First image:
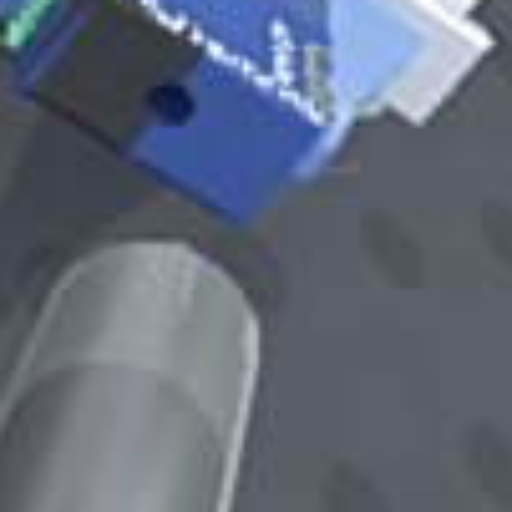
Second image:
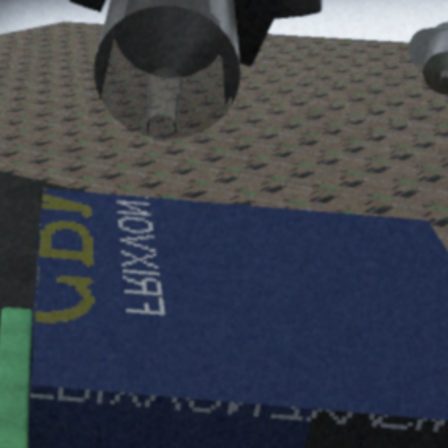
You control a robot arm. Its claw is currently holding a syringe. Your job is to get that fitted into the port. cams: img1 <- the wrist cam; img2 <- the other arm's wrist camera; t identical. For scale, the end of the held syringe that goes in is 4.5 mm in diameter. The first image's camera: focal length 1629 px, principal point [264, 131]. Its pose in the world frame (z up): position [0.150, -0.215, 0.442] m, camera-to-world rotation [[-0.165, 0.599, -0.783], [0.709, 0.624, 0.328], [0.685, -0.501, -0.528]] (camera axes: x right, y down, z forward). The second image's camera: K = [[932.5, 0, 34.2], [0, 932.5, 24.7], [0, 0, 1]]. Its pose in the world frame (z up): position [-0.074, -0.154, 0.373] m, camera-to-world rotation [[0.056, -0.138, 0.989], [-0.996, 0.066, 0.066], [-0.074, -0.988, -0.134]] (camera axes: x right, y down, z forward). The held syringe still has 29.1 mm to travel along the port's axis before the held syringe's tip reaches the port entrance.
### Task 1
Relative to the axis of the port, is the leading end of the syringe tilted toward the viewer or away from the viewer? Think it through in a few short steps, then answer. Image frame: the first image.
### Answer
Leading end at [176, 258]
30 mm back along its center line: [121, 430]
If it were straight, that would be at [155, 458]
The difference has a component of 21.8 px toward the viewer
At about 9.7 px/mm, that's 21.8 / 9.7 = 2.2 mm
Its back end leans asin(2.2 / 30) = 4° that way, so its leading end points away from the viewer
Final answer: Away
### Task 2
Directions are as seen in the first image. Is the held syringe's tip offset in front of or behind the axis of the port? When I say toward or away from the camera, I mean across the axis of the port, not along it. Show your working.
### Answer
The first image: leading end at [176, 258], port at [169, 105]
The second image: leading end at [161, 127], port at [224, 279]
Let g be the gap along the axis, d the offset away from the first image's camera, and s the offset to the right in the first image
s ≈ 2.7 mm
In the first image it looks 14.7 mm out along the axis: 0.46 g + 0.89 d - 0.01 s = 14.7
In the second image it looks 18.3 mm out along the axis: 0.6 g - 0.53 d + 0.6 s = 18.3
Solving: g = 29.1 mm, d = 1.5 mm
Final answer: Behind
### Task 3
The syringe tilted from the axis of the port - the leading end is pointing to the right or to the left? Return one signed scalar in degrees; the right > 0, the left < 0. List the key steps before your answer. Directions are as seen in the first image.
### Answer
Leading end at [176, 258]
30 mm back along its center line: [121, 430]
If it were straight, that would be at [155, 458]
The difference has a component of 37.2 px to the left
At about 12.34 px/mm, that's 37.2 / 12.34 = 3.0 mm
Its back end leans asin(3.0 / 30) = 6° that way, so its leading end points to the right
Final answer: +6
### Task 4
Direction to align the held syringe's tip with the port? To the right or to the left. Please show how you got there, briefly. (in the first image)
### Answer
Leading end at [176, 258], port at [169, 105]
Gap along the axis ≈ 29.1 mm
Pushed straight in, it lands at [191, 118]
Its miss has a component of 23.7 px to the right
Scale that way ≈ 8.85 px/mm
Offset = 23.7 / 8.85 = 2.7 mm
Final answer: Left
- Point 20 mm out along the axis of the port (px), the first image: [157, 195]
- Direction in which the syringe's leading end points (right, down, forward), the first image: [0.10, -0.39, 0.91]
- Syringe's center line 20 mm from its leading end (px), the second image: [167, 61]
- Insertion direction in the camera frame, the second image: [-0.04, 0.35, -0.94]
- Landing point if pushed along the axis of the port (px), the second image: [190, 276]
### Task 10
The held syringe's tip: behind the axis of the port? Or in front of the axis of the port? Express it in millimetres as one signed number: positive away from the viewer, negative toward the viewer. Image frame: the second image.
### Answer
-1.0
